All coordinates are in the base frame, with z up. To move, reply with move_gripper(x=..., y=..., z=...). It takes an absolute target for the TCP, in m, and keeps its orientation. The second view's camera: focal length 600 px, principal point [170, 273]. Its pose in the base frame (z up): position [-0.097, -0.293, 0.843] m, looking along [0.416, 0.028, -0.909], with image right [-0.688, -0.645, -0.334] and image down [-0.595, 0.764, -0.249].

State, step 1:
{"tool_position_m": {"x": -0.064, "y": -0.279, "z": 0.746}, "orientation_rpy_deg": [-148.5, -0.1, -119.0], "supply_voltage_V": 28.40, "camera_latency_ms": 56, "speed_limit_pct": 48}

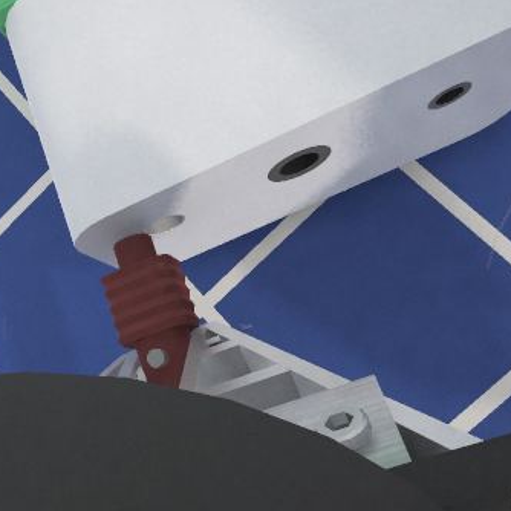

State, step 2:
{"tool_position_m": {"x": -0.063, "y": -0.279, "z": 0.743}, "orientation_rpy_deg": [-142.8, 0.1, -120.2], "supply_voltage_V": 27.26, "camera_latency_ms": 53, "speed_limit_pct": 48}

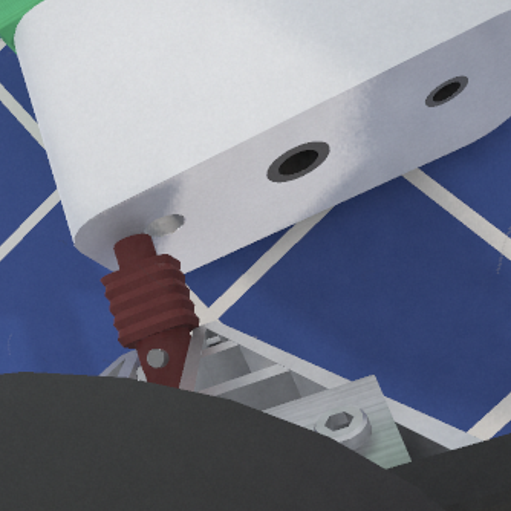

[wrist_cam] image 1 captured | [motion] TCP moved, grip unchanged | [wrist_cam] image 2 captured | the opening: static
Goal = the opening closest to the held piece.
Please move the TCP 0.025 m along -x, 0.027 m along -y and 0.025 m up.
move_gripper(x=-0.088, y=-0.306, z=0.768)
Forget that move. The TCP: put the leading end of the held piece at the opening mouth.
move_gripper(x=-0.065, y=-0.285, z=0.740)
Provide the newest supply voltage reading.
27.26 V
